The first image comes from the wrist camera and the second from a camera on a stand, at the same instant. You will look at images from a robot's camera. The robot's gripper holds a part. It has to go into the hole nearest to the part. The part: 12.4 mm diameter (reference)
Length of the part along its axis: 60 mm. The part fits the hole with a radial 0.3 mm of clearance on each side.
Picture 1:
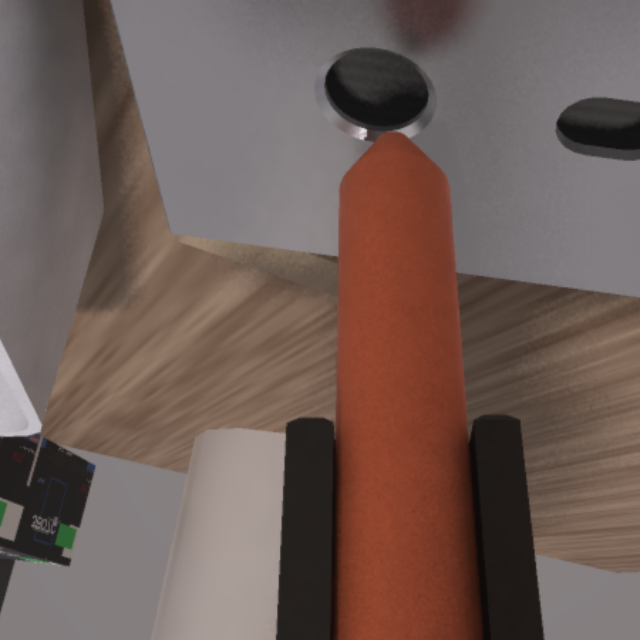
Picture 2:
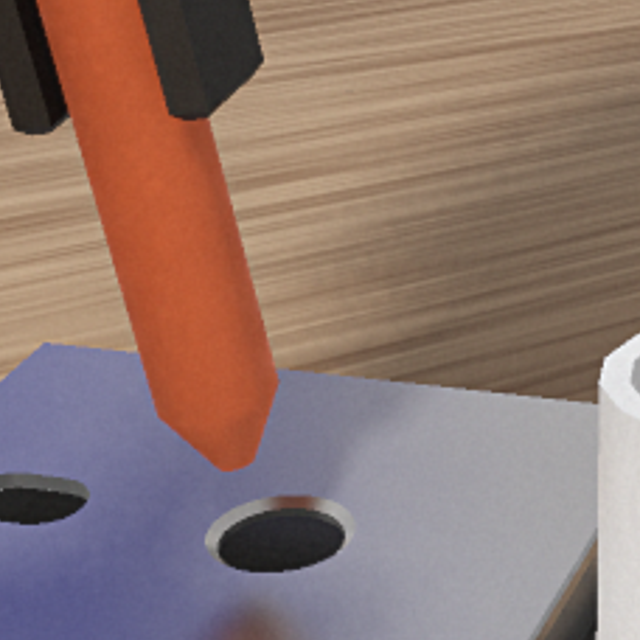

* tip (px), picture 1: [393, 143]
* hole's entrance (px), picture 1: [375, 97]
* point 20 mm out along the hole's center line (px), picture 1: [351, 223]
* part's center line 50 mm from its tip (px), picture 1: [405, 566]
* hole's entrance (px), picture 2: [280, 532]
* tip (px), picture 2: [235, 461]
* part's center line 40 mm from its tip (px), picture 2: [131, 87]
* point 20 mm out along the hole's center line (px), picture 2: [259, 356]
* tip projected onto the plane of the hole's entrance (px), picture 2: [245, 536]
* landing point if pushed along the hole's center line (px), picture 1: [401, 91]
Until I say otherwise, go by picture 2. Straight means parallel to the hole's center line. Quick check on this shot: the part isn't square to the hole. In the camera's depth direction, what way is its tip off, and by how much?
Toward the camera, 3°
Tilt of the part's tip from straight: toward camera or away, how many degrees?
Toward, 3°
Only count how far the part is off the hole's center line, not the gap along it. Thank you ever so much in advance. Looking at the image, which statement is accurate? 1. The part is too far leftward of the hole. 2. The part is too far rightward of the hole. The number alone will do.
1
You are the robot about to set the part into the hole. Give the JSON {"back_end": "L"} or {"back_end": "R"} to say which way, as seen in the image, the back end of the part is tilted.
{"back_end": "L"}
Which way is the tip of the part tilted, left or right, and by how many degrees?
Right, 8 degrees
